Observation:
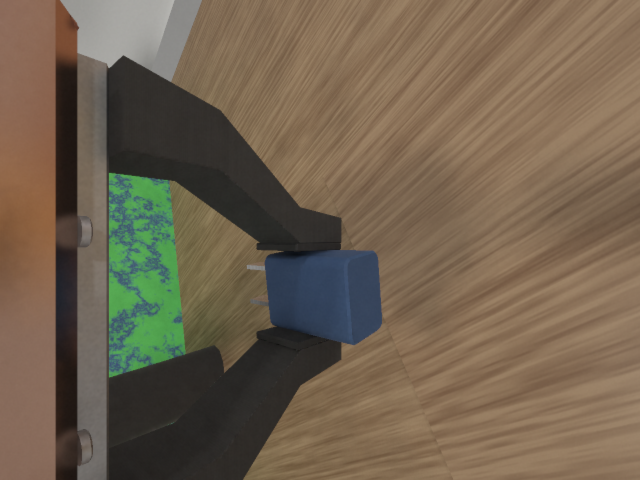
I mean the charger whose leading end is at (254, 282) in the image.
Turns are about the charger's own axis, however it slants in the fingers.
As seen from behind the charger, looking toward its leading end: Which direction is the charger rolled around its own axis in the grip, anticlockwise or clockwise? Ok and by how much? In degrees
anticlockwise, 7°
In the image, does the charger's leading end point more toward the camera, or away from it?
away
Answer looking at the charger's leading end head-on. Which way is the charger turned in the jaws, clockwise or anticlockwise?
clockwise
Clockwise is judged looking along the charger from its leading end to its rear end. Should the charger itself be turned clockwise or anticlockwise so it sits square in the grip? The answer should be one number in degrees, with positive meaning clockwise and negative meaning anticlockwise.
-7
